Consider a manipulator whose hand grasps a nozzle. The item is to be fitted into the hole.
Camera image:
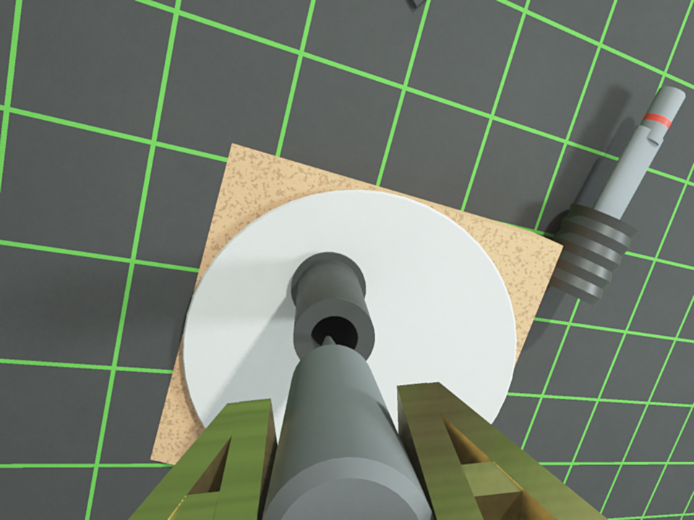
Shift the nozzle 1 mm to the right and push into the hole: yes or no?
No. Swing the nozzle's rear end 12 deg further from the camera, pivoting on its tip. Then make that move, and guide it straight in.
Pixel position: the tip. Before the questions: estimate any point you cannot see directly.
[328, 339]
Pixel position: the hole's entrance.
[334, 338]
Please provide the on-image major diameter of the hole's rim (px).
48
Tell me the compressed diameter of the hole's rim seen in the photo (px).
44
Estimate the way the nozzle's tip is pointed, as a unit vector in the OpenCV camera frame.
[-0.05, -0.02, 1.00]
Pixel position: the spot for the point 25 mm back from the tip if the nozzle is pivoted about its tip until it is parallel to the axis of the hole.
[332, 392]
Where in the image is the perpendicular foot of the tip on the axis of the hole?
[334, 338]
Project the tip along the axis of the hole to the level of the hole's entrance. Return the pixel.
[328, 338]
